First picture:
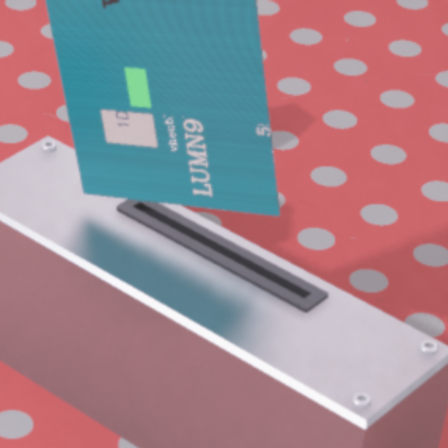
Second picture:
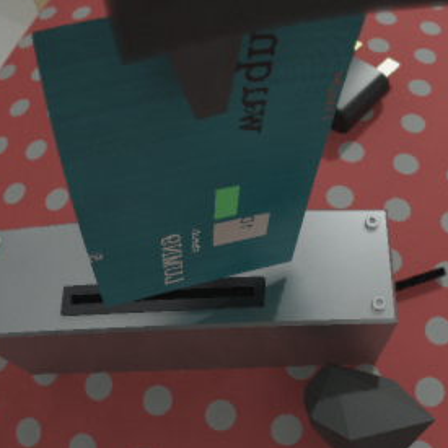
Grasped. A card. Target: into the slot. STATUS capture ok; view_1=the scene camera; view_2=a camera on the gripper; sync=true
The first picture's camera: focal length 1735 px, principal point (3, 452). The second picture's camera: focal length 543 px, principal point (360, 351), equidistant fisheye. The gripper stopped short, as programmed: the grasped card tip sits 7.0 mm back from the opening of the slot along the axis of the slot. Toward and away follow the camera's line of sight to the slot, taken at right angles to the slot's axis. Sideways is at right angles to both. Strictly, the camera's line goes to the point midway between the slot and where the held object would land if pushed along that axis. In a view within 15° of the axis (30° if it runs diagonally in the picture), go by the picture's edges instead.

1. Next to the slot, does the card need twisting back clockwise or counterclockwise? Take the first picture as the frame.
clockwise
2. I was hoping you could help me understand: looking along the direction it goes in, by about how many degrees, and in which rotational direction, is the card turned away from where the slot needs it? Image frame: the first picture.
17.8° counterclockwise
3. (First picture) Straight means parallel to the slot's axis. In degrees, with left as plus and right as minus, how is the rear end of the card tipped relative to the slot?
+11.2°
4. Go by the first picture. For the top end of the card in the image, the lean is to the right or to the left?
left
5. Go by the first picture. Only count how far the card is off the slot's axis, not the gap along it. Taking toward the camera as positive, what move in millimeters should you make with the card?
7.8 mm
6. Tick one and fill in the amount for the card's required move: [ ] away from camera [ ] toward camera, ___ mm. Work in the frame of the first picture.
Toward camera, 7.8 mm
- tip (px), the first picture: (179, 204)
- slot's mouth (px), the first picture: (219, 248)
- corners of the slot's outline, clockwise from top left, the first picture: (132, 206), (139, 201), (311, 293), (304, 298)
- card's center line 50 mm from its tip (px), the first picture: (152, 29)
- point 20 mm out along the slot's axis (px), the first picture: (225, 182)
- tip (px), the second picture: (200, 282)
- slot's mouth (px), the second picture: (158, 295)
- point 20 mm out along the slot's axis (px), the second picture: (141, 266)
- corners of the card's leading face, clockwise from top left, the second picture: (110, 304), (286, 260), (287, 262), (110, 307)
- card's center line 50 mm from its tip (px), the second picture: (201, 157)
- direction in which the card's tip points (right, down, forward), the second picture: [-0.25, 0.38, 0.89]
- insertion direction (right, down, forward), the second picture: [-0.11, 0.27, 0.96]
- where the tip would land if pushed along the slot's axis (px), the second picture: (204, 291)
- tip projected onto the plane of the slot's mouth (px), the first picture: (177, 227)
